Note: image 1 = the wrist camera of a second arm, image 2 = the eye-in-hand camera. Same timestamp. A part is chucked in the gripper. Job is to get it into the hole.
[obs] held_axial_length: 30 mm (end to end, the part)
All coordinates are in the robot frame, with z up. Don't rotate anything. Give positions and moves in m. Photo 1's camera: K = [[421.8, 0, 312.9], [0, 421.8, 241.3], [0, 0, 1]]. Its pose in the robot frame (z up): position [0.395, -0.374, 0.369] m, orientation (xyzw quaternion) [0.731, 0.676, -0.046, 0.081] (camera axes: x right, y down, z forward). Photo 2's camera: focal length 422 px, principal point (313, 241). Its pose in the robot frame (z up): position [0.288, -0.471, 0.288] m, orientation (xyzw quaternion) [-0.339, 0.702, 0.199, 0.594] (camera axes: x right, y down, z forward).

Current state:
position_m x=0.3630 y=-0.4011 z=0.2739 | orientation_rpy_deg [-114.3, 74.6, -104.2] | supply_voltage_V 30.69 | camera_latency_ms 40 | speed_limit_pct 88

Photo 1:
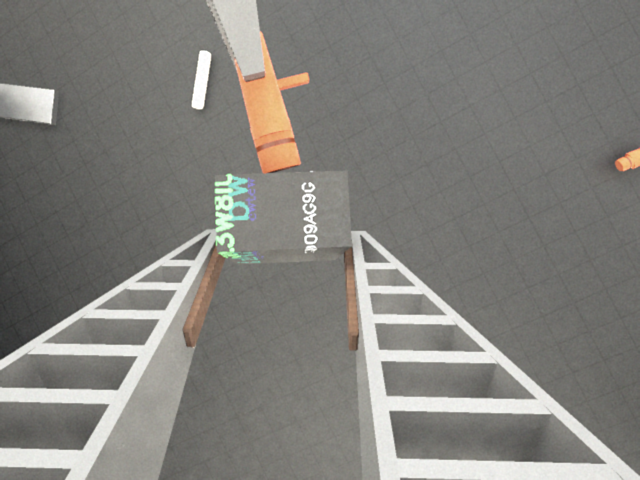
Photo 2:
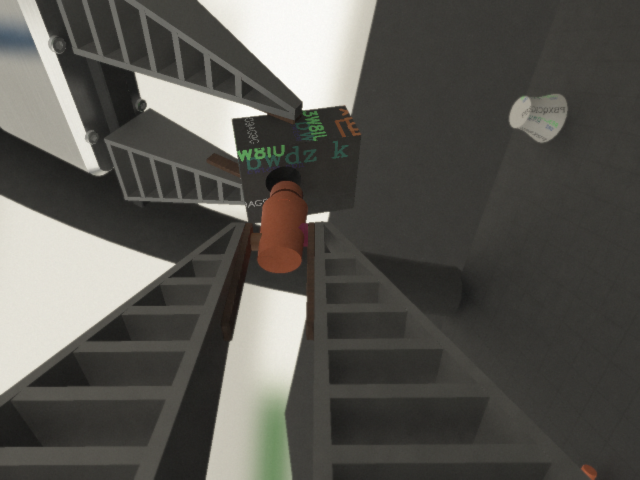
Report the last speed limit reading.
88%
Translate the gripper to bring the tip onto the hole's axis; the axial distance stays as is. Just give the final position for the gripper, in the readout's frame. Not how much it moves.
x=0.3629 y=-0.4025 z=0.2744
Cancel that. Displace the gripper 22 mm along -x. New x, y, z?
x=0.3410 y=-0.4011 z=0.2739
